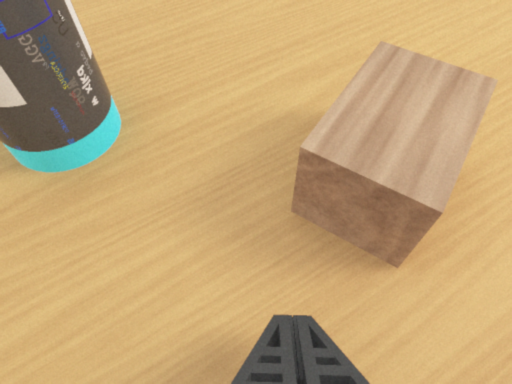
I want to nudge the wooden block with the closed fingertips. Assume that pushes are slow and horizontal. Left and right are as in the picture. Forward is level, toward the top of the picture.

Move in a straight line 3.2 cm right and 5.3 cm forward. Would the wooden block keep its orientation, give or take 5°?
Yes.

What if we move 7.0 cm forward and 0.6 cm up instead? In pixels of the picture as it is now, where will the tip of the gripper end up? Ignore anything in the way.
[283, 149]
